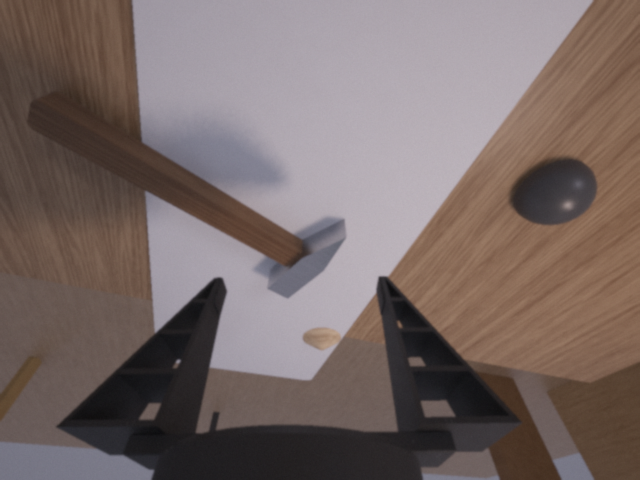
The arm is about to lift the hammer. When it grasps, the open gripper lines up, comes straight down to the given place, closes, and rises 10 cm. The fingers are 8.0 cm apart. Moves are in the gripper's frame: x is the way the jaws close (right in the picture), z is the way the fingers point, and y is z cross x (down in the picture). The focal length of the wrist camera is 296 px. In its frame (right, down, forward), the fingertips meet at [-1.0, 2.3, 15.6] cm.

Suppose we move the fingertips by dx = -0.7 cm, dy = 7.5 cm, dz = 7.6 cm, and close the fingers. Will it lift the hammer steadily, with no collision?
Yes

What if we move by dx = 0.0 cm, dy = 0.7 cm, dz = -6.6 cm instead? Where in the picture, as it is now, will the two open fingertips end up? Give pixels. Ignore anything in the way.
[189, 434] and [400, 432]

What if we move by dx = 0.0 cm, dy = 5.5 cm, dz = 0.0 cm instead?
[244, 338] and [366, 337]

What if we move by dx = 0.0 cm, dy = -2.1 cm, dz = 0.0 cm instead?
[215, 256] and [382, 255]

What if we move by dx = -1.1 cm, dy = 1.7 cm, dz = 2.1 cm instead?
[221, 276] and [351, 274]
